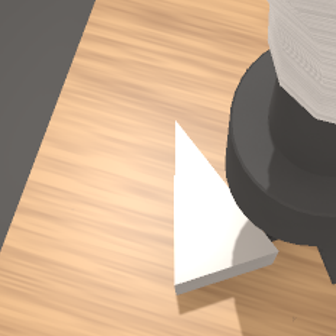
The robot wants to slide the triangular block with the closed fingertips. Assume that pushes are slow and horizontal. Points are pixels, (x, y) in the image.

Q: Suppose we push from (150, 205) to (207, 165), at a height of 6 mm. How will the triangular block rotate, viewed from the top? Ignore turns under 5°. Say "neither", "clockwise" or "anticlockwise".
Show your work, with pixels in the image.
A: In the image, it goes mostly right.
The center of mass is at (208, 225). Projected to the push's height, it's at (208, 230).
The push's line passes above the center of mass.
Pushing right, above the center of mass, turns it clockwise.
Answer: clockwise
